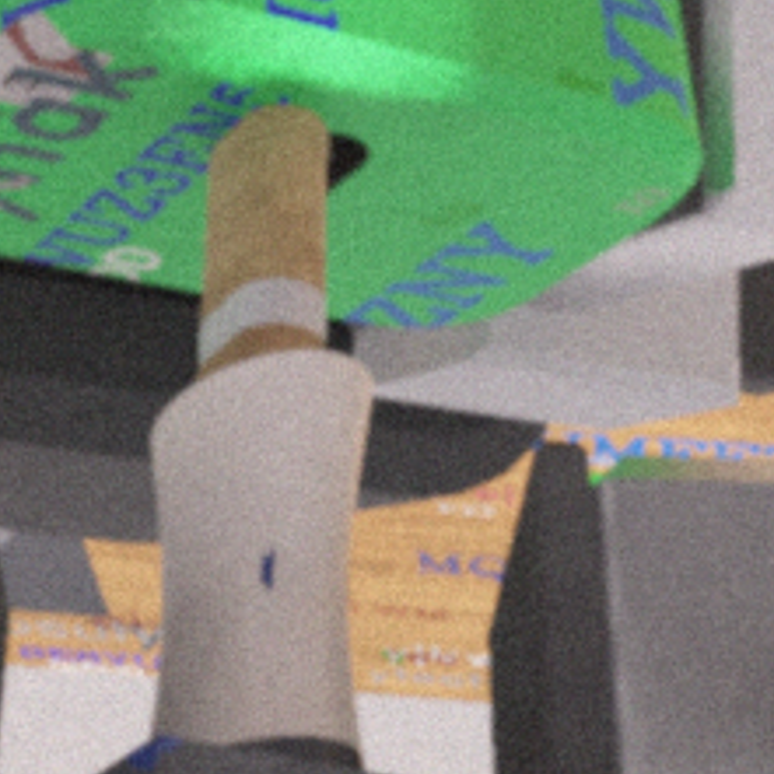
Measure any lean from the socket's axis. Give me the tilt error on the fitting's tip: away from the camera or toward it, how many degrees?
Away from the camera, 4°
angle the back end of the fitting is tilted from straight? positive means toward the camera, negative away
+4°
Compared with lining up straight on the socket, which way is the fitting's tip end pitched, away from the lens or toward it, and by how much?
Away from the lens, 4°
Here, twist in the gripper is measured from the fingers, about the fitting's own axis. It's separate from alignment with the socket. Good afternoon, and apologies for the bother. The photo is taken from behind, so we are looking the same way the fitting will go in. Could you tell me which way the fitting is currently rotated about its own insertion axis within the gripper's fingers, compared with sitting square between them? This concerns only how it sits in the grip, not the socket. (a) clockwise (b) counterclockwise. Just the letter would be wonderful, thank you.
a
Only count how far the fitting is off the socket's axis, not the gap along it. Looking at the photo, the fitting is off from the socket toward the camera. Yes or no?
Yes
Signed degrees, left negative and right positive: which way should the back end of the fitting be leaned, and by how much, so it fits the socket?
+3°
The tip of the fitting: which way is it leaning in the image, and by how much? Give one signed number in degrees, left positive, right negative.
-3°
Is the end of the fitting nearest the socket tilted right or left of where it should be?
right
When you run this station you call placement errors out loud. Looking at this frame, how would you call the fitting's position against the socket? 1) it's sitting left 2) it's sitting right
1
